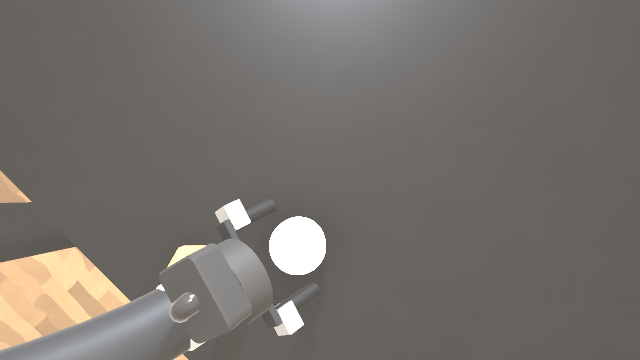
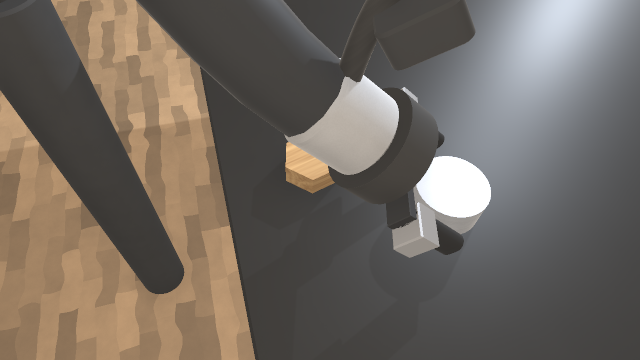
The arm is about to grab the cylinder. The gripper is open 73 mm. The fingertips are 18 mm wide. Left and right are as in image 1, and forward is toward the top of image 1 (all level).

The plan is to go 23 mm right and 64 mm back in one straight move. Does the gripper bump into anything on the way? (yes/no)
yes
